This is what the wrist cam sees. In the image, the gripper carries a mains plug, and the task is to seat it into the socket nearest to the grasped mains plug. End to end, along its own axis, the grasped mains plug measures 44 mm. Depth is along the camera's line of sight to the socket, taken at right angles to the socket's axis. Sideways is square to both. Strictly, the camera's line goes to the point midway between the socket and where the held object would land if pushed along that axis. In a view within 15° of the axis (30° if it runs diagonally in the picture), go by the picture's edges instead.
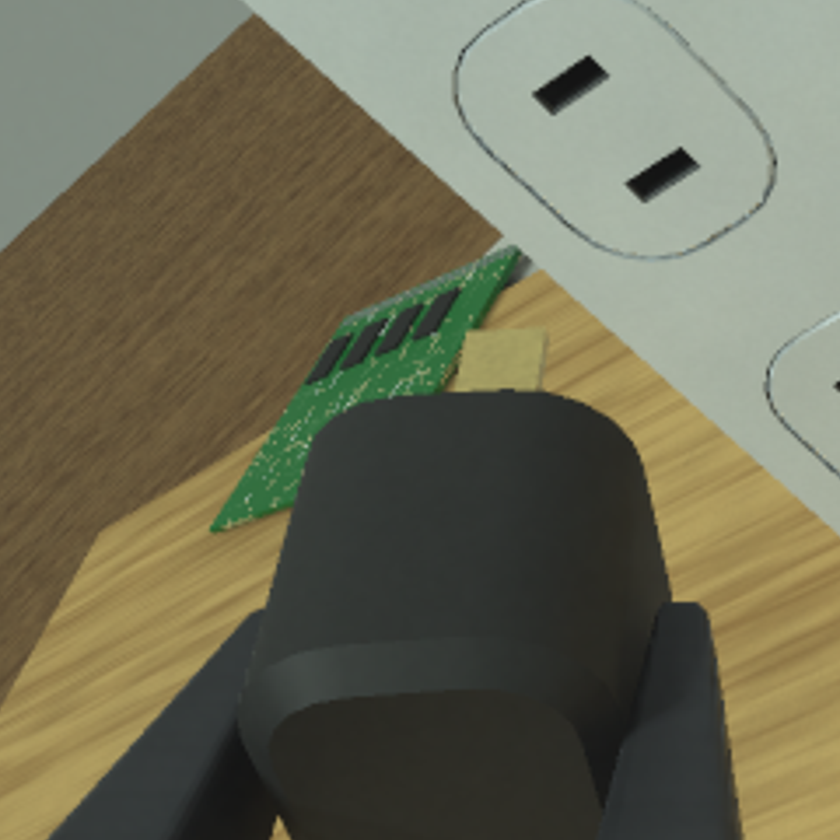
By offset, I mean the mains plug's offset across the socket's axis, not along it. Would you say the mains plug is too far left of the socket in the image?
Yes
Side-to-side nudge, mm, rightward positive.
1 mm
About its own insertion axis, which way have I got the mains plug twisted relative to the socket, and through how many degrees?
Clockwise, through 35 degrees.
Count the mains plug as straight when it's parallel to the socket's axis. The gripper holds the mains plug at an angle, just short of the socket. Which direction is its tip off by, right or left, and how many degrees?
Left, 5 degrees
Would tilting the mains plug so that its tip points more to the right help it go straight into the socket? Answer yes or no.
yes
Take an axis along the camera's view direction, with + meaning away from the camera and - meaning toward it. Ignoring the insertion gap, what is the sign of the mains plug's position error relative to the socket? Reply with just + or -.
+
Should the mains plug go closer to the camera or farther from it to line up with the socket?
Closer
